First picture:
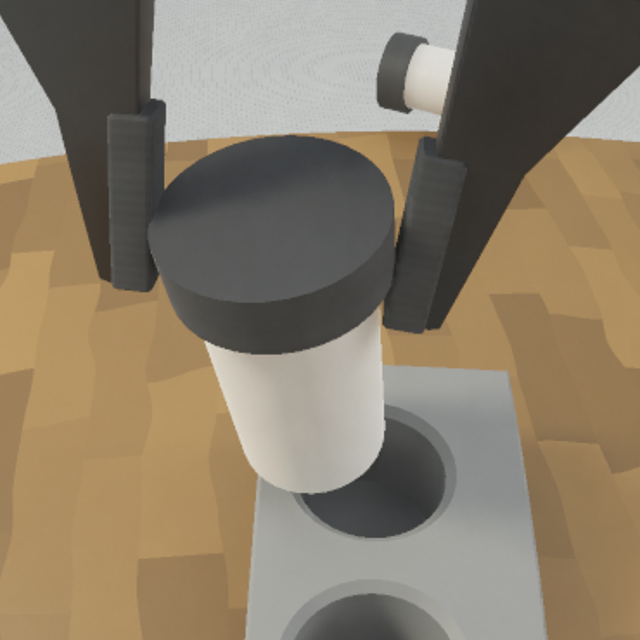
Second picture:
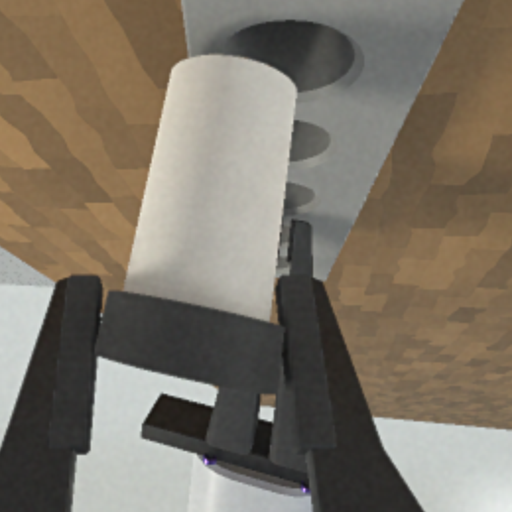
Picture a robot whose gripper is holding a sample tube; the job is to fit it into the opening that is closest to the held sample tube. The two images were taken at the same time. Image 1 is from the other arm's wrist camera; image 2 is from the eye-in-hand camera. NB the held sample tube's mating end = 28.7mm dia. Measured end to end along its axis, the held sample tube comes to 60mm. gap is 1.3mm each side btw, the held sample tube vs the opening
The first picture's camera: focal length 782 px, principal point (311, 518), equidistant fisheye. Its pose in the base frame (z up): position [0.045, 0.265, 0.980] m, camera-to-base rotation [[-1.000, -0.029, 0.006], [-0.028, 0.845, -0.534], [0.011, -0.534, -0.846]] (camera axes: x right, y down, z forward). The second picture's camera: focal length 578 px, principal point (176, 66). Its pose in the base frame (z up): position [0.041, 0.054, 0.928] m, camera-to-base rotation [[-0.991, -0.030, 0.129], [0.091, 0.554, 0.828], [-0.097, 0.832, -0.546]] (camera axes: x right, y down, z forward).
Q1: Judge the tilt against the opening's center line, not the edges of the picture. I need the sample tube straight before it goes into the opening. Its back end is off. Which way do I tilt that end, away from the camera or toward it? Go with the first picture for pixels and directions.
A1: Away from the camera.
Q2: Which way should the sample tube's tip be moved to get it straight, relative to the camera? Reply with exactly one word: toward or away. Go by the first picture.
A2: toward
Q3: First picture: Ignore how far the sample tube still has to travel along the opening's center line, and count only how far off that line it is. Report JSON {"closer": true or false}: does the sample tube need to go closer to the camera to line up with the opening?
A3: {"closer": true}
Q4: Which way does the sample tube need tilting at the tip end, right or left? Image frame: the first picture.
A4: Left
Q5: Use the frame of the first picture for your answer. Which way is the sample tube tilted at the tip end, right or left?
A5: Right
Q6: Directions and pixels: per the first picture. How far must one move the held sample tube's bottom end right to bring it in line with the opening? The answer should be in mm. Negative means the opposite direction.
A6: 12.4
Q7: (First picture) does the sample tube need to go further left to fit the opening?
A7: no
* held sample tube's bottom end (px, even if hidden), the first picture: (313, 431)
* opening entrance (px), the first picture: (372, 467)
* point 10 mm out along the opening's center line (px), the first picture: (375, 437)
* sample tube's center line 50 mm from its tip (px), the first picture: (278, 259)
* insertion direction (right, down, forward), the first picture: [-0.01, 0.53, 0.85]
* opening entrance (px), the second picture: (286, 66)
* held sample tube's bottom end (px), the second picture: (233, 81)
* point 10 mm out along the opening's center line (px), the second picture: (287, 102)
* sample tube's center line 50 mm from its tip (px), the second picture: (193, 314)
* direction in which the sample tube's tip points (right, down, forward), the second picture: [0.19, -0.89, 0.41]
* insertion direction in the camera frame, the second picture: [0.10, -0.83, 0.55]
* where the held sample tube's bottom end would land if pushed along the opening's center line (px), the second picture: (234, 56)
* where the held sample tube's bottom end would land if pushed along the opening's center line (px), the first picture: (312, 452)
